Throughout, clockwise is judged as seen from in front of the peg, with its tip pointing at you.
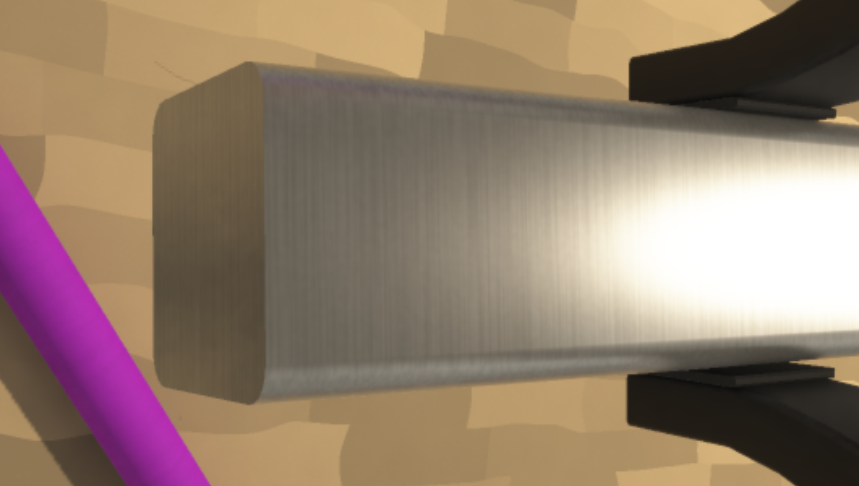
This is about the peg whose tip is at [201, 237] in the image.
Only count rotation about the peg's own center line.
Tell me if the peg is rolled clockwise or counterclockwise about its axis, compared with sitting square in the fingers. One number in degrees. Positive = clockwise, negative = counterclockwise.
-3.0
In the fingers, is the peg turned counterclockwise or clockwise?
Counterclockwise
